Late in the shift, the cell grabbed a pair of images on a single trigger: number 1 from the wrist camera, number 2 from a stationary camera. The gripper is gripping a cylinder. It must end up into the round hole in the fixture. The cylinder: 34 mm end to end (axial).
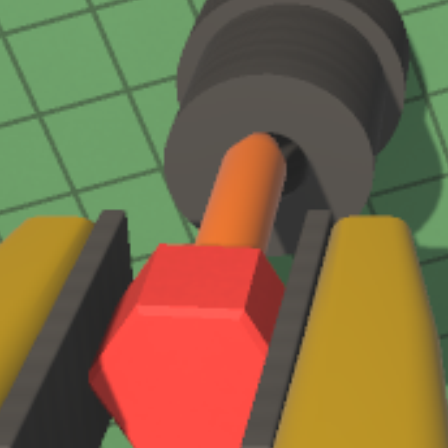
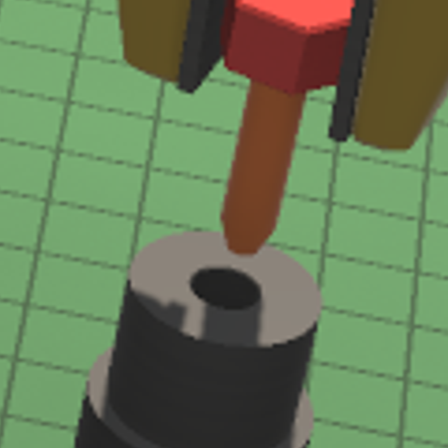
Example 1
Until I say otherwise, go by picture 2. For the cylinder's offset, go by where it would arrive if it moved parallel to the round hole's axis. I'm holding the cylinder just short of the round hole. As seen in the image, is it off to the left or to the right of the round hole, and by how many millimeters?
To the right, 0.8 mm
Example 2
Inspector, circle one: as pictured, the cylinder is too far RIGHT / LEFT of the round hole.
Right
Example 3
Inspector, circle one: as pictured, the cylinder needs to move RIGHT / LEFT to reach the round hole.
Left
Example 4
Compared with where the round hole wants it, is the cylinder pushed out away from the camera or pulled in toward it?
Pushed out
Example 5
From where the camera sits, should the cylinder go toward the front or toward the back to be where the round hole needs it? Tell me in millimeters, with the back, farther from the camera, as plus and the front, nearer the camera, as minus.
-3.8 mm
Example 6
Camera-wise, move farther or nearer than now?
Nearer
